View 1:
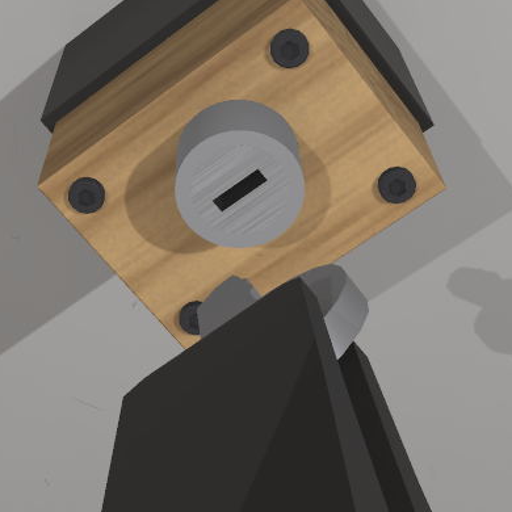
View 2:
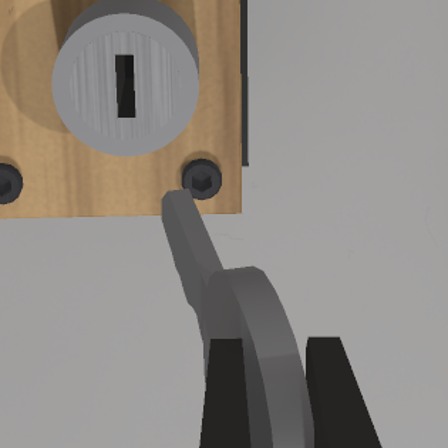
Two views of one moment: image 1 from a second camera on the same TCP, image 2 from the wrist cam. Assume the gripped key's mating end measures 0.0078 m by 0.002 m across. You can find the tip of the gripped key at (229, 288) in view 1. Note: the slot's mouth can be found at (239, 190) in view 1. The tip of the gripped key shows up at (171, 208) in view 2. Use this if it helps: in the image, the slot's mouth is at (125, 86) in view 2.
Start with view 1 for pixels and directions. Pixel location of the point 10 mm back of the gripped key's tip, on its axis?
(235, 308)

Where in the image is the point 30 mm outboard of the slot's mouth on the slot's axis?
(246, 296)

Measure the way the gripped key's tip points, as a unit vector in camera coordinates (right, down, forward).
[0.00, -0.11, 0.99]

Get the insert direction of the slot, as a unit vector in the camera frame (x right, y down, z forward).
[0.03, -0.41, 0.91]

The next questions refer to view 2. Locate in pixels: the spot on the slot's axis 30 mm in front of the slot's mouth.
(111, 161)

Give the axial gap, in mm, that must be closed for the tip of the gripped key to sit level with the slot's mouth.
38.9 mm

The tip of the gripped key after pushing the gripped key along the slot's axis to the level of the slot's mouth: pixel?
(176, 100)

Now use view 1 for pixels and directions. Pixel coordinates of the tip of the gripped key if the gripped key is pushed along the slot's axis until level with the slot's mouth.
(224, 150)

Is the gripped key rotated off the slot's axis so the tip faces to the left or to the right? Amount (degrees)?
3° left

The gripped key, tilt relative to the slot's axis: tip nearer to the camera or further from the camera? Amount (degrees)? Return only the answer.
18° further

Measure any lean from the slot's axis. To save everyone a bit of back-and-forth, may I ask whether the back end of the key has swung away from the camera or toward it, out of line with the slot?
Toward

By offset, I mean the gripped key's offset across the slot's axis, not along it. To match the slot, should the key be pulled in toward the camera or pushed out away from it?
Pushed out

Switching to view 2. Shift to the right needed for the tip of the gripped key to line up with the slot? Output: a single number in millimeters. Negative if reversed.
-6.5
